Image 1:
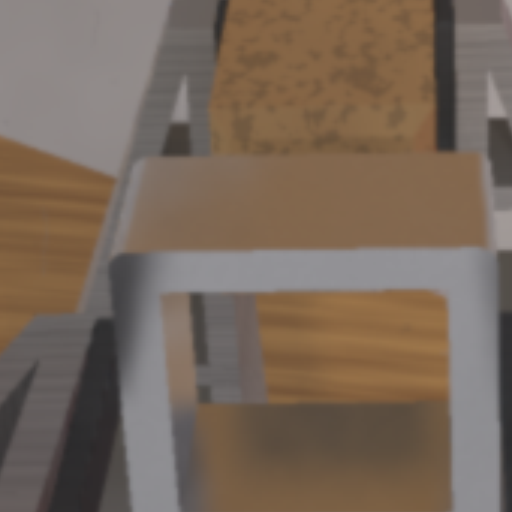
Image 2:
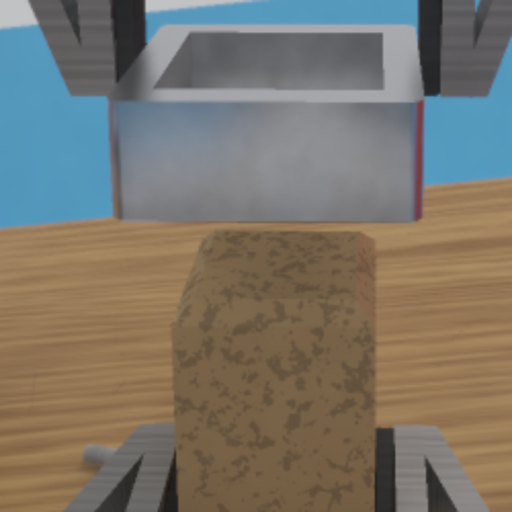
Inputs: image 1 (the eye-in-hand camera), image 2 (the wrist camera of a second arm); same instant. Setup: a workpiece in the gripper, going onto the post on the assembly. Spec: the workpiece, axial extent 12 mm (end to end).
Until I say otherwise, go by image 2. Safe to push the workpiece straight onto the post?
Yes. It's lined up and straight, so slide it straight on.
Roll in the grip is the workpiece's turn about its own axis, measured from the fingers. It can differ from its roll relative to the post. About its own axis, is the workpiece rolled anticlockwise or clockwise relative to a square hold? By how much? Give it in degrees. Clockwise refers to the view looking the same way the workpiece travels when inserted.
0°
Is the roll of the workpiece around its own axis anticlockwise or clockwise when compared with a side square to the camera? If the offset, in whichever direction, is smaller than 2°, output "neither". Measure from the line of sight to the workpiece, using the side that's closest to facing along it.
clockwise
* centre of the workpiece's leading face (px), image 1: (318, 299)
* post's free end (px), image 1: (324, 214)
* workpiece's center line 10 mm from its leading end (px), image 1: (311, 386)
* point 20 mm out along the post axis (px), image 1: (312, 375)
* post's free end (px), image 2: (281, 262)
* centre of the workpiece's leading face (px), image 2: (279, 167)
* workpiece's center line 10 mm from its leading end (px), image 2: (278, 77)
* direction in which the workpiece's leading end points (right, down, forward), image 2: [0.00, 0.98, 0.21]
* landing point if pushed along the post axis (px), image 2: (281, 262)
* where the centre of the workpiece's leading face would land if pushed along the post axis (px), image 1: (324, 214)
